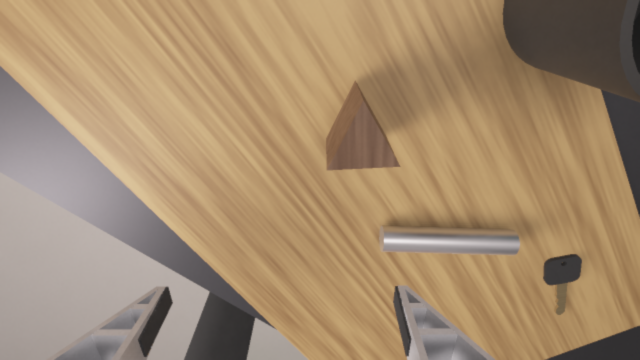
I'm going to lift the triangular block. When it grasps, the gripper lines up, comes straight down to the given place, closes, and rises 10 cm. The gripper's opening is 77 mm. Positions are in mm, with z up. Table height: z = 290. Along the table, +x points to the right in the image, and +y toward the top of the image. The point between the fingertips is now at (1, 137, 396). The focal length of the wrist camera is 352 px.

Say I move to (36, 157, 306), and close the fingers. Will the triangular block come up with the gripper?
Yes

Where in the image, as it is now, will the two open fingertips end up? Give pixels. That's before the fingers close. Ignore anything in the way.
(289, 144) and (431, 143)

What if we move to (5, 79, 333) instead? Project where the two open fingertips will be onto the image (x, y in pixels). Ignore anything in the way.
(238, 286) and (371, 286)

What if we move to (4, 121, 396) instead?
(187, 326) and (397, 326)

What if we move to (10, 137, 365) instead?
(219, 240) and (401, 239)

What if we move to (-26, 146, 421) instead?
(28, 341) and (312, 340)

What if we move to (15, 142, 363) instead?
(229, 228) and (412, 227)

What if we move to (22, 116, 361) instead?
(253, 273) and (420, 272)

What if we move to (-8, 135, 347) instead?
(190, 220) and (354, 219)
